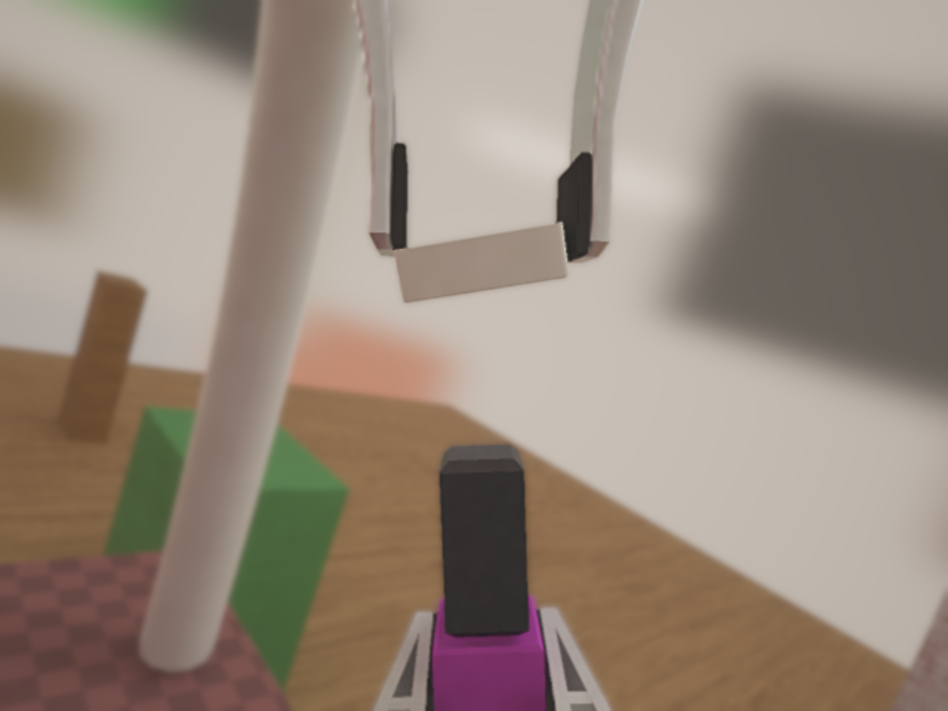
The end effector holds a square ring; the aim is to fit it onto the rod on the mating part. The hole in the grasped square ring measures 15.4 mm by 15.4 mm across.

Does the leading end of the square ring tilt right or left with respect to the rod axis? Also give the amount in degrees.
Right, 7°
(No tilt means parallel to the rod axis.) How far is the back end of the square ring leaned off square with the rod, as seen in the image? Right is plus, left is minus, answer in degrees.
-7°
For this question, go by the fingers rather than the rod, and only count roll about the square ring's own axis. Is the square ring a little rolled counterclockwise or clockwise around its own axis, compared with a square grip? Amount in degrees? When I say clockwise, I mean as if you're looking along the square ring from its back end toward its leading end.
Clockwise, 8°
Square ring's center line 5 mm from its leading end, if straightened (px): [486, 251]
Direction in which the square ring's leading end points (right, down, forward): [0.16, 0.97, 0.18]
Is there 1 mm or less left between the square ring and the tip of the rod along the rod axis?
No
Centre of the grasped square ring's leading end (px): [487, 285]
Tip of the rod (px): [480, 451]
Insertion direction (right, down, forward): [0.04, 1.00, 0.08]
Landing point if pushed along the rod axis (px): [493, 449]
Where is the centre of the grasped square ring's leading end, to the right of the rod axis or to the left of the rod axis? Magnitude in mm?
Right, 1.9 mm
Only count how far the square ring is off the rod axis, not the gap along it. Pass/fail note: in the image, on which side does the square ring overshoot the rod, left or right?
Right
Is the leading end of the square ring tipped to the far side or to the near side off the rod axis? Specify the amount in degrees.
Far side, 6°
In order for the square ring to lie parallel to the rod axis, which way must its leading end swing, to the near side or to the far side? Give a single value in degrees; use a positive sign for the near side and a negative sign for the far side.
+6
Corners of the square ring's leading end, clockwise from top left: [401, 304], [425, 290], [556, 269], [570, 277]
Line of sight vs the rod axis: 76°
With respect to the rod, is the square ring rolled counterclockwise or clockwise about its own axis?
Clockwise
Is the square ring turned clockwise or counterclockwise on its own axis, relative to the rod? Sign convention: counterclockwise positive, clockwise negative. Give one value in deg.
-4
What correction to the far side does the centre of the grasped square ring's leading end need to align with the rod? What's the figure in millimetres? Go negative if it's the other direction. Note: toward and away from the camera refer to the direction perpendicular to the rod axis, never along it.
-1.0
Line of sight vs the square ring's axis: 86°
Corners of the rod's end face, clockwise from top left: [451, 445], [509, 443], [513, 458], [448, 460]
